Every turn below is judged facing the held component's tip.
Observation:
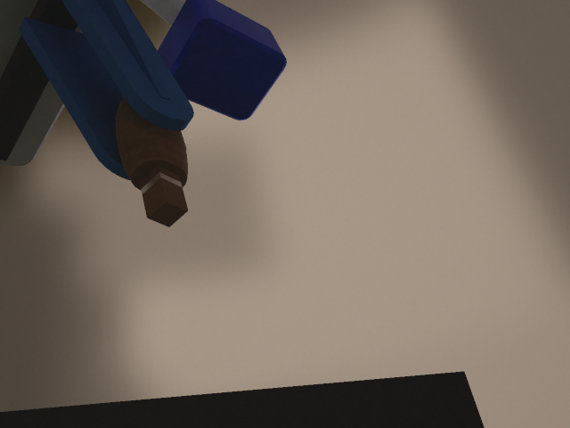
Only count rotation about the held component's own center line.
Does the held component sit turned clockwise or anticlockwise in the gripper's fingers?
clockwise
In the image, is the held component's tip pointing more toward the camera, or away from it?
toward
